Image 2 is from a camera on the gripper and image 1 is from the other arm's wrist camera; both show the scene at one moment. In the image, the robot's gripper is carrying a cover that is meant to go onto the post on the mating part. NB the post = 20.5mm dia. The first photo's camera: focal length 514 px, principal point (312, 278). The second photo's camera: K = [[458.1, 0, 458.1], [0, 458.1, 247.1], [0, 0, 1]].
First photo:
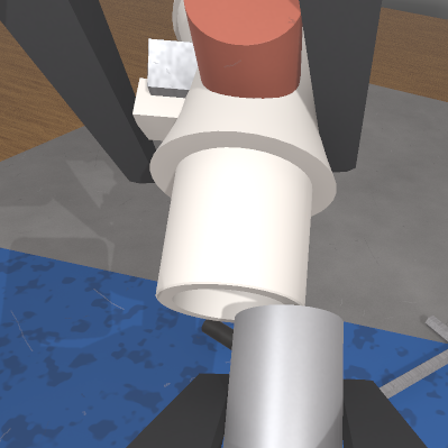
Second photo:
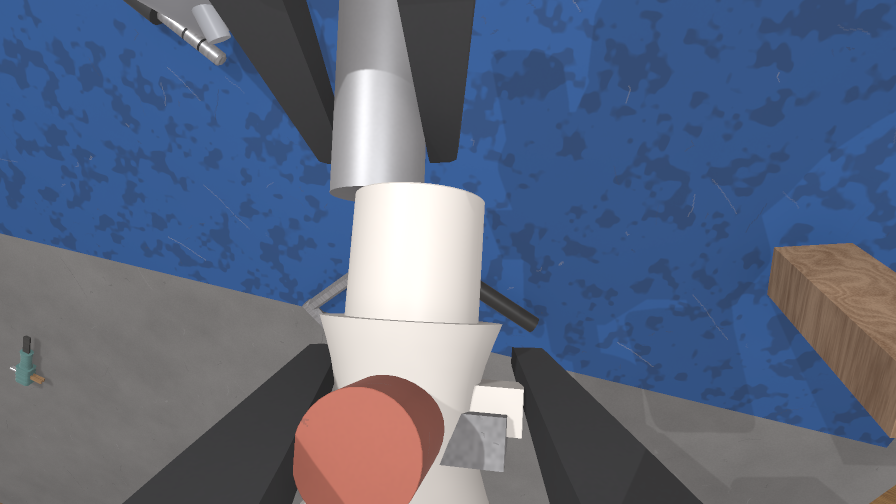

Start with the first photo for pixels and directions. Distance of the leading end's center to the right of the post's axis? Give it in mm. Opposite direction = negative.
-10.9
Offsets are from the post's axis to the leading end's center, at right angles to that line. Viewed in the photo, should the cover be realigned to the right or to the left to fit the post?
Right
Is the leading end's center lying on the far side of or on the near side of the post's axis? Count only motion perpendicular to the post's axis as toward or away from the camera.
Near side
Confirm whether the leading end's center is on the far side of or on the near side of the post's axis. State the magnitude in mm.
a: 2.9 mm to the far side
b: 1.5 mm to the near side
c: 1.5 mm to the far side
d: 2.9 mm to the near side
d
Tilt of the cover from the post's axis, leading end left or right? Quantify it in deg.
1° left
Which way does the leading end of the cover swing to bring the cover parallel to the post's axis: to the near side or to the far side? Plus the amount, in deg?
3° to the near side
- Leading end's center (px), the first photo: (231, 306)
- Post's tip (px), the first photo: (289, 322)
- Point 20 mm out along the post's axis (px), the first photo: (293, 227)
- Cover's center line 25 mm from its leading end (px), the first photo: (244, 184)
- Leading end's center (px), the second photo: (421, 199)
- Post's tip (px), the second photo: (377, 196)
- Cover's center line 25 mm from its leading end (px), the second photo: (412, 319)
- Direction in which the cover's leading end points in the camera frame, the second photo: [0.06, -0.99, 0.13]
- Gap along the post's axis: 1.4 mm
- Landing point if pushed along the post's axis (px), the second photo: (421, 192)
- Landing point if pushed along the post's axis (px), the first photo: (230, 313)
